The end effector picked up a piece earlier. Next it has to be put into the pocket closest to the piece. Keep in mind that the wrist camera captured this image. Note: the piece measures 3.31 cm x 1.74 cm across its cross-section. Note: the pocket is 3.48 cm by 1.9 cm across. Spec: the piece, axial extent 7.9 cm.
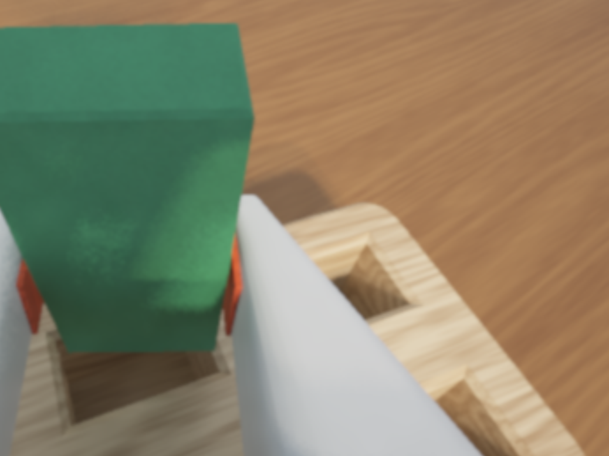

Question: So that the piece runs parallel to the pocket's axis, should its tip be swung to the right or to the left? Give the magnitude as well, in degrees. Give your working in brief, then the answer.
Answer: Tip at [142, 314]
50 mm back along its center line: [127, 196]
If it were straight, that would be at [143, 181]
The difference has a component of 15.7 px to the left
At about 6.02 px/mm, that's 15.7 / 6.02 = 2.6 mm
Its back end leans asin(2.6 / 50) = 3° that way, so its tip points to the right
So: Left, 3 degrees
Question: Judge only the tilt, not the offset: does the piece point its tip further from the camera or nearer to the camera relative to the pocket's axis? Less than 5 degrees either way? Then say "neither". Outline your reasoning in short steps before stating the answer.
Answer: Tip at [142, 314]
50 mm back along its center line: [127, 196]
If it were straight, that would be at [143, 181]
The difference has a component of 13.5 px nearer to the camera
At about 4.78 px/mm, that's 13.5 / 4.78 = 2.8 mm
Its back end leans asin(2.8 / 50) = 3° that way, so its tip points further from the camera
So: neither
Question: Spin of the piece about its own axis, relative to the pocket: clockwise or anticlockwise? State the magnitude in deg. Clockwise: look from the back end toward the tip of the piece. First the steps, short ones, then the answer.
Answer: Across its tip, its midline runs from [76, 315] to [208, 313]
Matched to the pocket, that would run from [77, 337] to [204, 293]
So it's rolled about 19° clockwise
So: Clockwise, 19 degrees
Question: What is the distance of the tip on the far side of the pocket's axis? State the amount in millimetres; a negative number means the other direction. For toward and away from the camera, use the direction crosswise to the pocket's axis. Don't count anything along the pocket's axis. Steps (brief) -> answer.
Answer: Tip at [142, 314], pocket at [136, 353]
Gap along the axis ≈ 3.9 mm
Pushed straight in, it lands at [142, 321]
Its miss has a component of 31.2 px further from the camera
Scale that way ≈ 4.24 px/mm
Offset = 31.2 / 4.24 = 7.4 mm
So: +7.4
